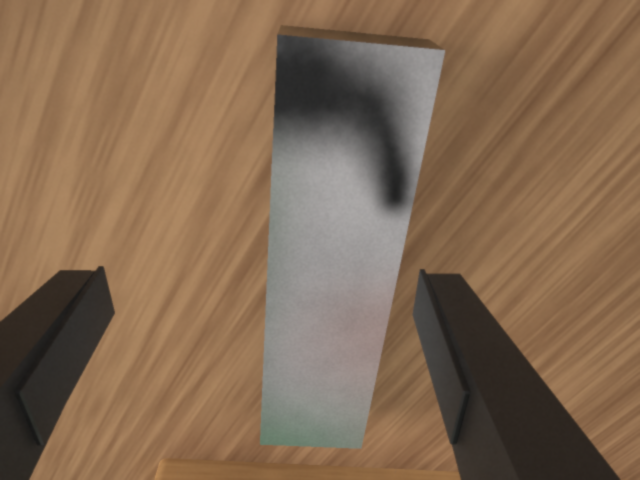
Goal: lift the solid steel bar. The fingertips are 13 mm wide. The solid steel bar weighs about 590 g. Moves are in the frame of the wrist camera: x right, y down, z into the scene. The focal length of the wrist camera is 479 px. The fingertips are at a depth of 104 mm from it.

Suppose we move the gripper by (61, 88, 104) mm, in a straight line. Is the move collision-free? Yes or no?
No

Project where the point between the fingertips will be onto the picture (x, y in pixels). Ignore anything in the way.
(433, 467)

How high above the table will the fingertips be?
-3 mm
